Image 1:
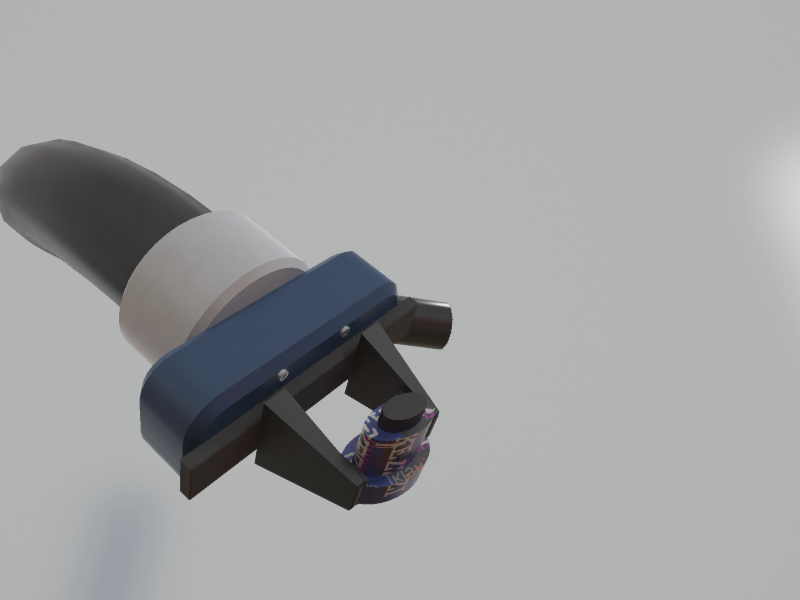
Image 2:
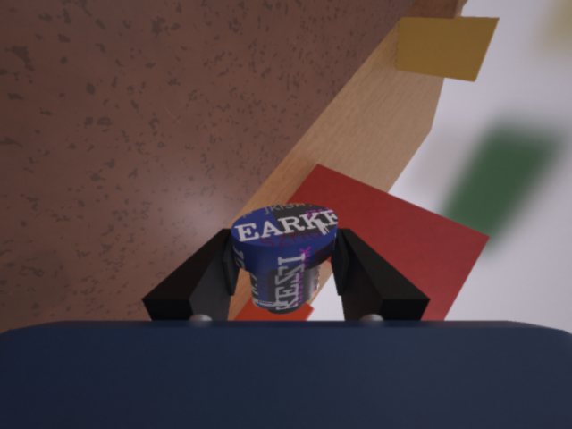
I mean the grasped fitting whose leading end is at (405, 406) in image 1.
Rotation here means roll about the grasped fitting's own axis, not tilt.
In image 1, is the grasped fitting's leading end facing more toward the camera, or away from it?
toward
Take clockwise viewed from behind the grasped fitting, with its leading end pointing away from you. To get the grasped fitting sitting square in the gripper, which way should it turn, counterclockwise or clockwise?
clockwise
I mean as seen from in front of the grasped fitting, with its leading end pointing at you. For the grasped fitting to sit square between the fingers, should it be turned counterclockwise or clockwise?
counterclockwise
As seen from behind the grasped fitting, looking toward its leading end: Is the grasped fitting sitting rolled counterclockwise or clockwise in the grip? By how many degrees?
counterclockwise, 17°
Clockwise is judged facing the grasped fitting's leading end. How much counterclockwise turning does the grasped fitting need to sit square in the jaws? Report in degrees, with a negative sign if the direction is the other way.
17
